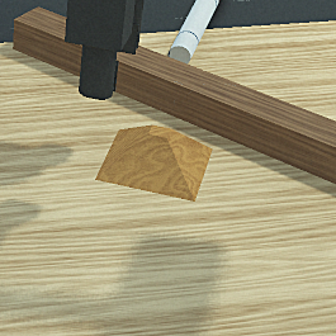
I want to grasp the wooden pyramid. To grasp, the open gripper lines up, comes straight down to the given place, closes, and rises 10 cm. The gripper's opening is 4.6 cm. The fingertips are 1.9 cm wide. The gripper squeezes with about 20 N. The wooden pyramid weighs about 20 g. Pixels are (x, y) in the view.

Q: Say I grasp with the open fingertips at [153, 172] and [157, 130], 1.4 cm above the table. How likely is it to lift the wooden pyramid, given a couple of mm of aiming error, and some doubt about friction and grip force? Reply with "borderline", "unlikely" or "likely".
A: unlikely
